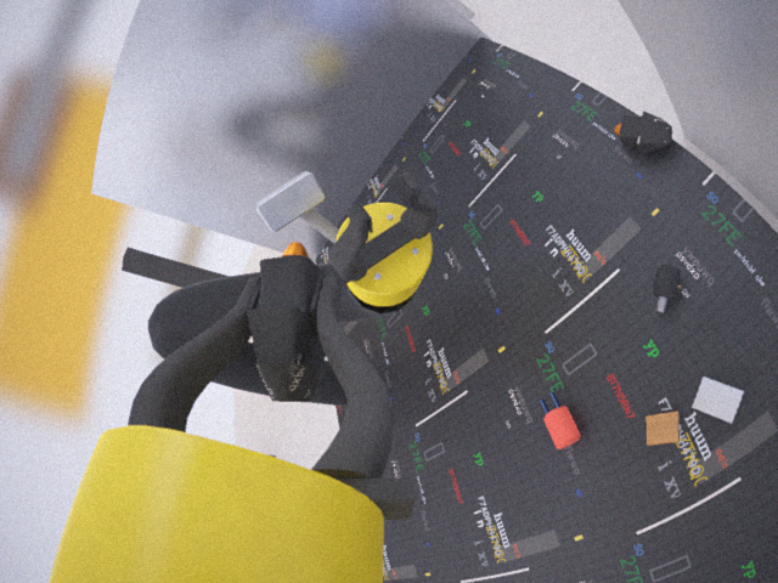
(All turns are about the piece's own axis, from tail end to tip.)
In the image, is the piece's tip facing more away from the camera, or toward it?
away

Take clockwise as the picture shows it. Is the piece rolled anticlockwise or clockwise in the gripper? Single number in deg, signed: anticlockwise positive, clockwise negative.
9
